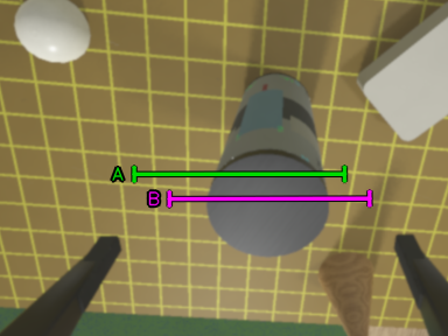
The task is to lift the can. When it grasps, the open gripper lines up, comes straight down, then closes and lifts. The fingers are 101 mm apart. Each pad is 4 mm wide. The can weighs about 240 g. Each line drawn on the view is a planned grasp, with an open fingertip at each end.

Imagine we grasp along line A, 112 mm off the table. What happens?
It's held firmly, and lifts cleanly.
